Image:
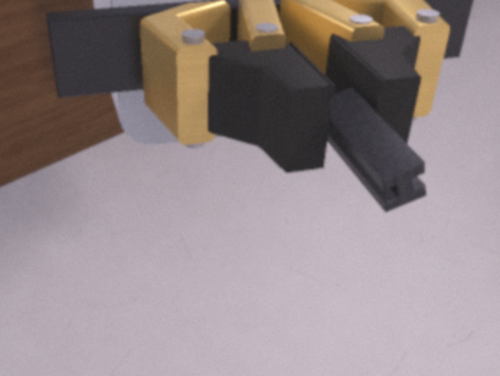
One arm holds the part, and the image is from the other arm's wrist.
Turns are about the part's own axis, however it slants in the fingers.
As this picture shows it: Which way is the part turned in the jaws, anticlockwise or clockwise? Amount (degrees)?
Anticlockwise, 17 deg
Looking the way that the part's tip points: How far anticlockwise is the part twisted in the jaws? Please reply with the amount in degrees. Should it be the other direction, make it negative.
-17
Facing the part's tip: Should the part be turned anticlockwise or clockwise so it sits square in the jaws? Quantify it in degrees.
Clockwise, 17 deg
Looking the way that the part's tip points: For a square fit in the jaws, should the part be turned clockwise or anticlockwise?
Anticlockwise
